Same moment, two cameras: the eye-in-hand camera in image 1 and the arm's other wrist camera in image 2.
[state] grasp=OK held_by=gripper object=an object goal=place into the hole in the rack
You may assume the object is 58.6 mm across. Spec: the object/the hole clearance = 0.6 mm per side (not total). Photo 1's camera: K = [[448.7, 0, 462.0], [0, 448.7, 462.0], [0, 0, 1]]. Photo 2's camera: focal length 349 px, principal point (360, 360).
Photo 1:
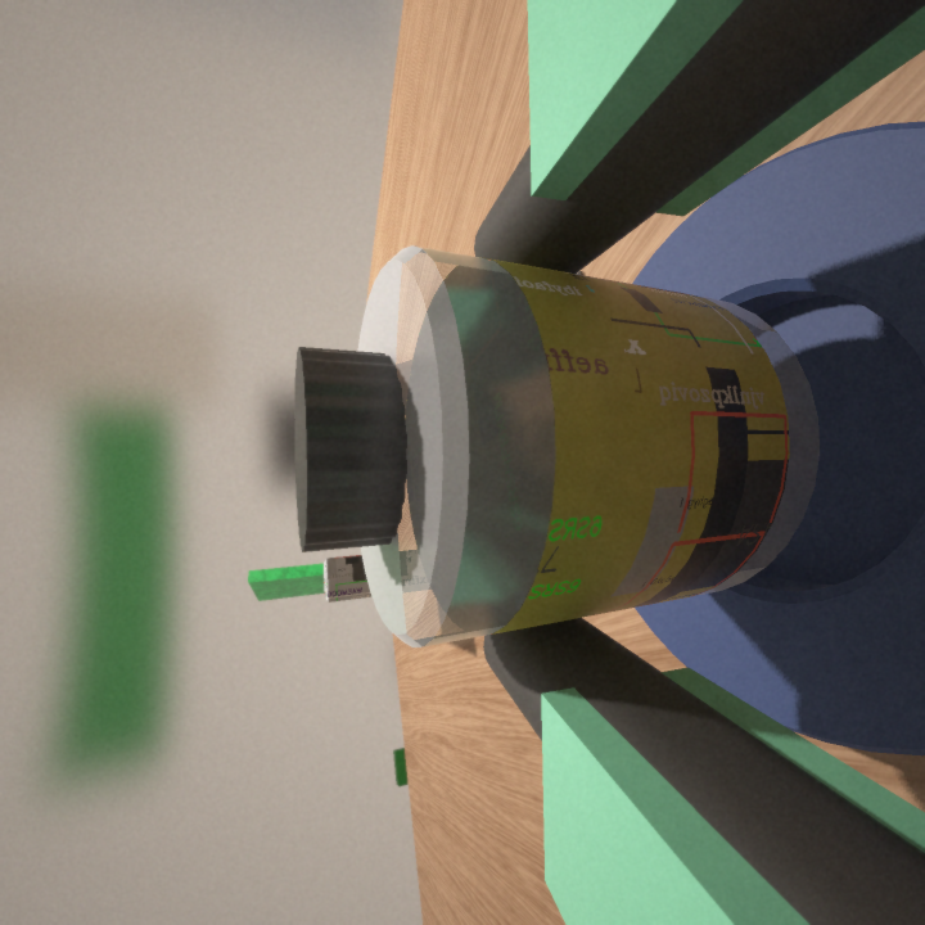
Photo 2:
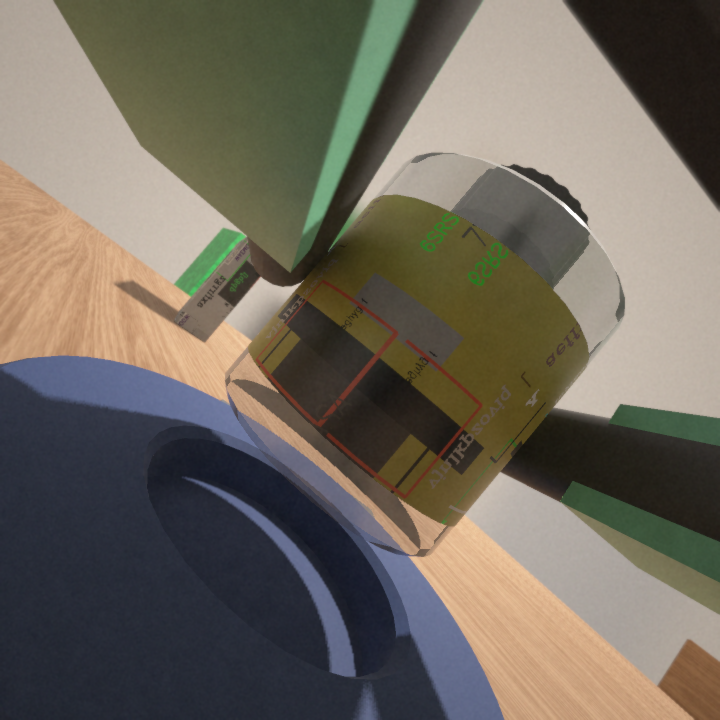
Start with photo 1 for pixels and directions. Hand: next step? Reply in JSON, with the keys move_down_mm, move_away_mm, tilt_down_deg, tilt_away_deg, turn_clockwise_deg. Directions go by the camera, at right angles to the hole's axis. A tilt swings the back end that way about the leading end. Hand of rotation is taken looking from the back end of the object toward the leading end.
{"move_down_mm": -0.4, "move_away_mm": -5.6, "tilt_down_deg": 1, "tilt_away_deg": 4, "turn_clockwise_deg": 0}
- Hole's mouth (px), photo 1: (744, 443)
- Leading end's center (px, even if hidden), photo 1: (667, 447)
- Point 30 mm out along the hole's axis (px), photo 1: (624, 446)
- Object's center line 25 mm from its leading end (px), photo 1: (568, 448)
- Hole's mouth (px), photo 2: (288, 521)
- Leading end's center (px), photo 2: (327, 455)
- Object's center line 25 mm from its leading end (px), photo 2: (397, 372)
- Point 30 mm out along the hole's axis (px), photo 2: (376, 408)
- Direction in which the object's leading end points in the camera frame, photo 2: [-0.64, 0.76, -0.02]
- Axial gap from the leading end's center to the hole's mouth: 14.6 mm
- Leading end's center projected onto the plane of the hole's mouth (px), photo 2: (286, 507)
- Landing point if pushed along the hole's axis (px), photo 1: (720, 446)

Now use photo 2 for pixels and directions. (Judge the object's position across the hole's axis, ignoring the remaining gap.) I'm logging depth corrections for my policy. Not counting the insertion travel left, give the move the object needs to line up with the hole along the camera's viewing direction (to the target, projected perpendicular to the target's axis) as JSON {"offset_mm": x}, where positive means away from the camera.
{"offset_mm": -5.1}

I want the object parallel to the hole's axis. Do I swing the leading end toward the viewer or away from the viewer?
Toward
